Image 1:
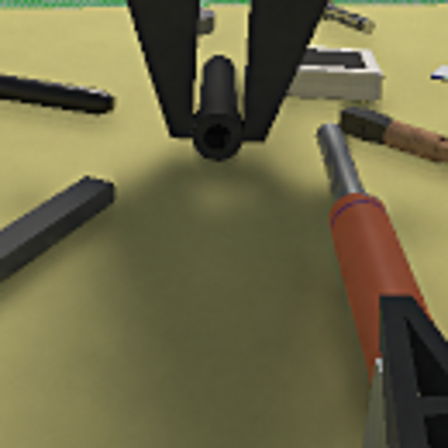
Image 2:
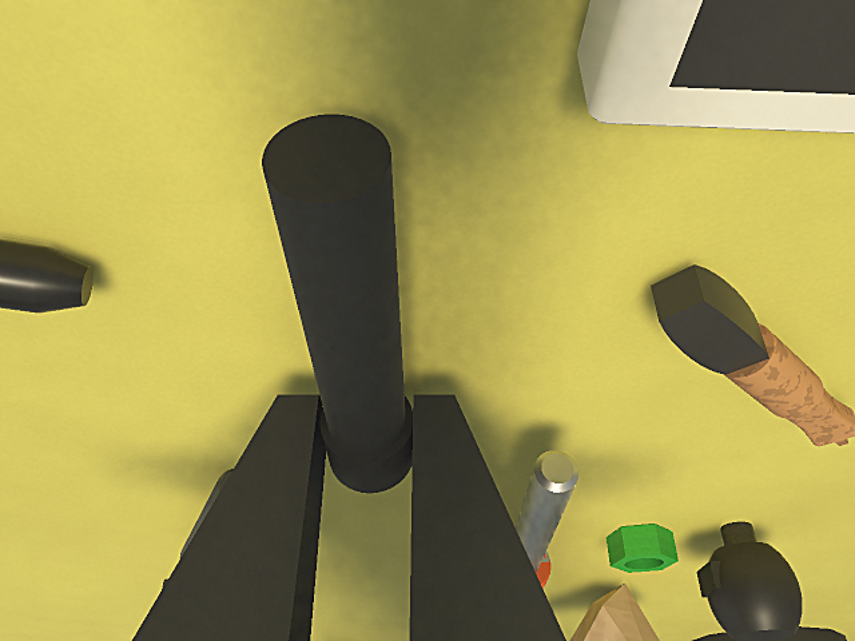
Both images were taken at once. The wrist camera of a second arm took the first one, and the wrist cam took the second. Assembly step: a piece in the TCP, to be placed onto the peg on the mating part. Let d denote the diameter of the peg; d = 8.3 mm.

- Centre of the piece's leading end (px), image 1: (217, 137)
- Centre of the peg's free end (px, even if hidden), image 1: (328, 134)
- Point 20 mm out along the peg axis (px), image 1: (321, 113)
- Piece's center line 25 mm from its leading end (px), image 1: (218, 111)
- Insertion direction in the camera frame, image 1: [0.11, 0.25, -0.96]
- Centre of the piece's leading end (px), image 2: (371, 452)
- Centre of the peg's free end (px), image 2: (557, 468)
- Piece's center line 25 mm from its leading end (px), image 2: (361, 386)
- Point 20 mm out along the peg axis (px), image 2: (575, 418)
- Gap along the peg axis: 0.2 mm
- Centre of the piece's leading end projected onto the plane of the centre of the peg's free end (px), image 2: (371, 453)
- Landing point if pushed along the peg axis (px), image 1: (217, 137)
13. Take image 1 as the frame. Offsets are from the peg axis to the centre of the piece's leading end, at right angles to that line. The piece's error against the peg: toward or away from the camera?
Toward
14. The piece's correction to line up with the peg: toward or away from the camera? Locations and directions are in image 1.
Away
